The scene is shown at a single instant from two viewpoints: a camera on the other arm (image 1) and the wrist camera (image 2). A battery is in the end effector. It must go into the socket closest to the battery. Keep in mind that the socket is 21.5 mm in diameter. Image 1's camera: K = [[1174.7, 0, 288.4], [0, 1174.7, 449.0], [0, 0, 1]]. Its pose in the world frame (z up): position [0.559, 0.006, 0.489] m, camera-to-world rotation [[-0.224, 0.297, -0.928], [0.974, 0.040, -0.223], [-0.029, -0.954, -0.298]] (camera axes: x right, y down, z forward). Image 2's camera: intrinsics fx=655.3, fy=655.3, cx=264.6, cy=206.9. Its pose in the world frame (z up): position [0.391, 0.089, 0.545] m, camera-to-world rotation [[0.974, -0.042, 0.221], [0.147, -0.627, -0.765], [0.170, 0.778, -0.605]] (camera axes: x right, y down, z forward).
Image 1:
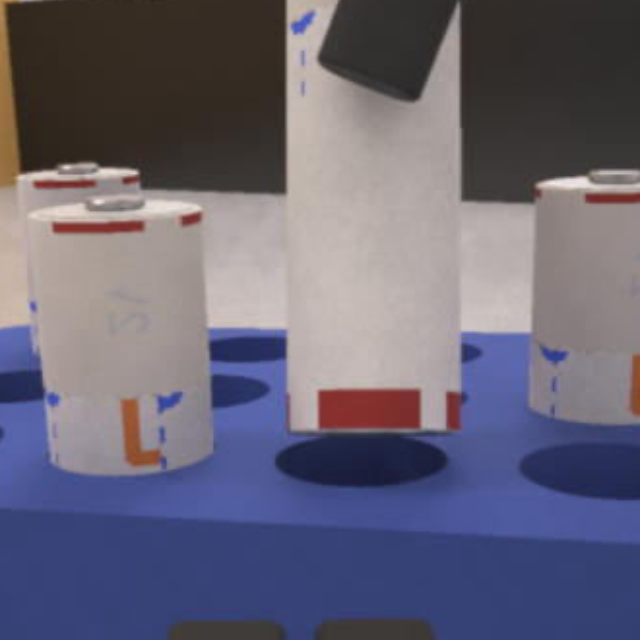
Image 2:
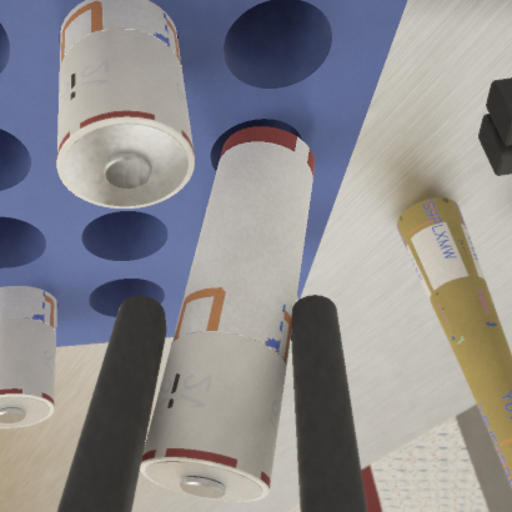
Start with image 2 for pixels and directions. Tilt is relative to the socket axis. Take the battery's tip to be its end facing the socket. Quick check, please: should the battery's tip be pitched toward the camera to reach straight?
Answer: Yes
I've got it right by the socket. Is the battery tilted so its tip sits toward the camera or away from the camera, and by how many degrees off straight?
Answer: Tip away from the camera, 3.1°
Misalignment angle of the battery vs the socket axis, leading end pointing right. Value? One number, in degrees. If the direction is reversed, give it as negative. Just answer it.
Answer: +18.2
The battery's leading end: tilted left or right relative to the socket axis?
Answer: right
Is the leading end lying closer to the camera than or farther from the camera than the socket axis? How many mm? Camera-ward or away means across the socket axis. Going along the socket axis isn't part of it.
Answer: closer, 1.3 mm
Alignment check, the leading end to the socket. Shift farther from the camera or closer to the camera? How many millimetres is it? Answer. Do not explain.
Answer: farther, 1.3 mm
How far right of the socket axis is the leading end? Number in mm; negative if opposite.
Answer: +2.2
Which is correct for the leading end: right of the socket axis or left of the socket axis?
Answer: right
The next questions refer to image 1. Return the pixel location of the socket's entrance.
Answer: (360, 458)
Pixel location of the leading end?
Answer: (373, 434)
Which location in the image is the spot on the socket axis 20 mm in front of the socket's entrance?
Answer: (358, 298)
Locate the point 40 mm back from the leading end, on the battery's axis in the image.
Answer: (373, 106)
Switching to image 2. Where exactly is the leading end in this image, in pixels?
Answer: (268, 159)
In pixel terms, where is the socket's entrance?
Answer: (257, 153)
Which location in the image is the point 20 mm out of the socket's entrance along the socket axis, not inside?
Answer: (272, 222)
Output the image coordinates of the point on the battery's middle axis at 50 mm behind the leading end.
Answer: (227, 366)
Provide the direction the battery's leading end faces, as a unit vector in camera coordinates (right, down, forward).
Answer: [0.15, -0.78, 0.61]
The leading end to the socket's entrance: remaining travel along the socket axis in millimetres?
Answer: 3.7 mm
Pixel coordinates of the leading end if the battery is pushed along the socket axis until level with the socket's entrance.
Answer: (265, 147)
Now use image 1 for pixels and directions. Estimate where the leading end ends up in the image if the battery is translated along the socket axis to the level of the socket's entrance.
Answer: (373, 463)
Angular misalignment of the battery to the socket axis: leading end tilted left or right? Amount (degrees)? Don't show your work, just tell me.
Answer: left, 0.6°
